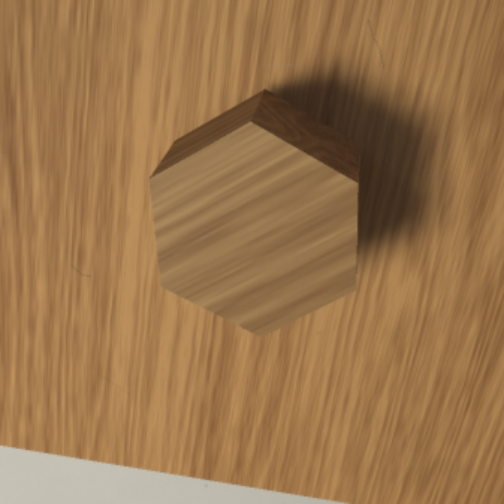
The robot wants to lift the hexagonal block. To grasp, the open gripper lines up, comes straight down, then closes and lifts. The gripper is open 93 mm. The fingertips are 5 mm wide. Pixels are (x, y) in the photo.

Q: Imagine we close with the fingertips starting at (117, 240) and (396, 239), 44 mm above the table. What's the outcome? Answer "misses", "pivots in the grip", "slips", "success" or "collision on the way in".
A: misses
